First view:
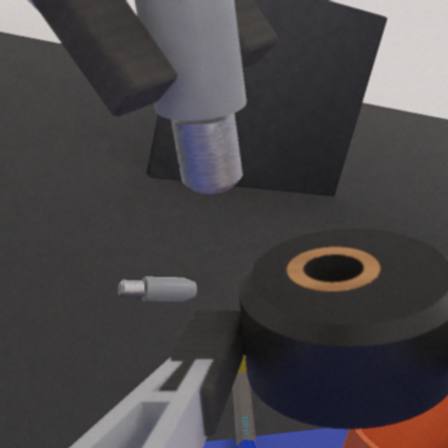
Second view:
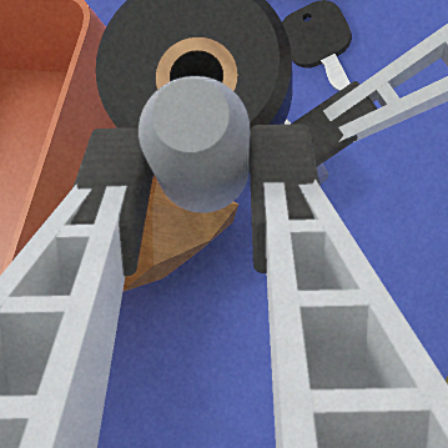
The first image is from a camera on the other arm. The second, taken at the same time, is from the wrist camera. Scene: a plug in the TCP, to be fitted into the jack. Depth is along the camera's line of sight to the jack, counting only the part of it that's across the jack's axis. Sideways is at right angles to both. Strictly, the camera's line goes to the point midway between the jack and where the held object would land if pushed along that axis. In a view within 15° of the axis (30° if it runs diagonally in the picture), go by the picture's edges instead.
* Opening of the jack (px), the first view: (333, 268)
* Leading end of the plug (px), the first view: (213, 184)
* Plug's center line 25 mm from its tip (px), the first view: (190, 34)
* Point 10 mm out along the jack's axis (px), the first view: (332, 213)
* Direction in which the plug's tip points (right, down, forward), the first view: [0.01, 0.84, 0.54]
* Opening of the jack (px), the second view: (196, 76)
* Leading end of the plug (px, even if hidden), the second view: (207, 183)
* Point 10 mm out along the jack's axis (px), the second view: (189, 59)
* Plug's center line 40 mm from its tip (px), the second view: (192, 122)
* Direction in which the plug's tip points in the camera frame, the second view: [0.01, 0.27, 0.96]
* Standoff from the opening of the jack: 11 mm
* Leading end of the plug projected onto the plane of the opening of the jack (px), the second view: (213, 194)
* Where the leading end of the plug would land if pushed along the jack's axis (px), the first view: (219, 241)
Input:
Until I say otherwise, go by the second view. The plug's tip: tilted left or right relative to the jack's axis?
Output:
Left
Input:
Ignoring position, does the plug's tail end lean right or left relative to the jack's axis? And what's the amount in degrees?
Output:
Right, 3 degrees
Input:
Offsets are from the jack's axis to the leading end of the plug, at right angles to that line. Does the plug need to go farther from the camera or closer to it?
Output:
Farther from the camera, by 22 mm.
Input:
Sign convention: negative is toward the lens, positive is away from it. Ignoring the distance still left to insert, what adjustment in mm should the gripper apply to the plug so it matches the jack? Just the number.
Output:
22
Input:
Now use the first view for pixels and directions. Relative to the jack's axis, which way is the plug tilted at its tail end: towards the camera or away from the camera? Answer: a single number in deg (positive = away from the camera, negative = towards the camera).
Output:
-3
